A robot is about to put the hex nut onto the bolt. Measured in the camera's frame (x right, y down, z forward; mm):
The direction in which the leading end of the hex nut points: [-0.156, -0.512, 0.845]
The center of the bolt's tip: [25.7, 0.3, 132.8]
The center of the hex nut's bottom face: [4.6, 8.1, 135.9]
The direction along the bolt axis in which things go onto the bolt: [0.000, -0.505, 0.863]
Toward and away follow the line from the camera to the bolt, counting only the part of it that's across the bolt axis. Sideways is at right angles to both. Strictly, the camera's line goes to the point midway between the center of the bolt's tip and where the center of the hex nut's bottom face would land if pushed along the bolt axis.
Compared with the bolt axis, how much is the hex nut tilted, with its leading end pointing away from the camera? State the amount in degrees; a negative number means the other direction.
-2.7
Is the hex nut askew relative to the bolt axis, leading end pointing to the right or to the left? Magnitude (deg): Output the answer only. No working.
8.6° left
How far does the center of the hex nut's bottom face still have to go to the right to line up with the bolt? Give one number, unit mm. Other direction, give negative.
22.4
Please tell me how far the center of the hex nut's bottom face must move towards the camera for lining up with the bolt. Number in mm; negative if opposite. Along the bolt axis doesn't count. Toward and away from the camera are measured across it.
3.8
